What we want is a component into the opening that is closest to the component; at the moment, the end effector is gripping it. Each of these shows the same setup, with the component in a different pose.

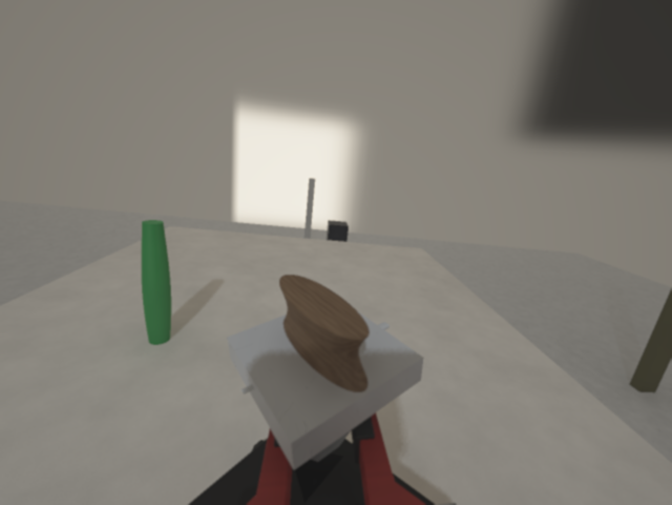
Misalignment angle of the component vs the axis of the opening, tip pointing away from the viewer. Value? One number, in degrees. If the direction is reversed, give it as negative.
6

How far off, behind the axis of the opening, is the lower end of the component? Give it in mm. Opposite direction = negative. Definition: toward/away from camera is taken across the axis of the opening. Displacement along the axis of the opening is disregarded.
5.8

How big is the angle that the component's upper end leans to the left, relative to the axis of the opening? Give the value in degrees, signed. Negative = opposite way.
7

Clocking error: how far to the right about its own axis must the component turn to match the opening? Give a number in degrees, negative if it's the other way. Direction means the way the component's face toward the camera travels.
17

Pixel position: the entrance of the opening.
(312, 466)

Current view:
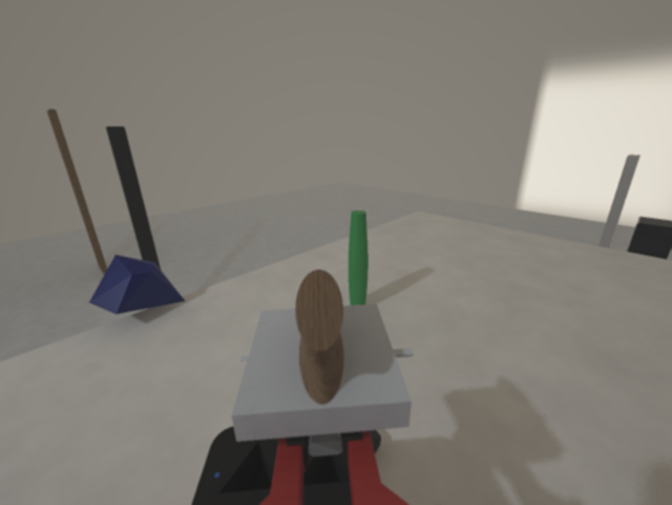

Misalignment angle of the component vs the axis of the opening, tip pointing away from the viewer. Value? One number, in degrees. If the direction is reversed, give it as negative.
0

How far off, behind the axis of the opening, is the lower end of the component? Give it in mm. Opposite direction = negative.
0.0

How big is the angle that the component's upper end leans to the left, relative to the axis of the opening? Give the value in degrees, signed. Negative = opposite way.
0

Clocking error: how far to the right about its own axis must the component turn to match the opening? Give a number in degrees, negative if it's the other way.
0

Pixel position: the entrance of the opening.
(326, 465)
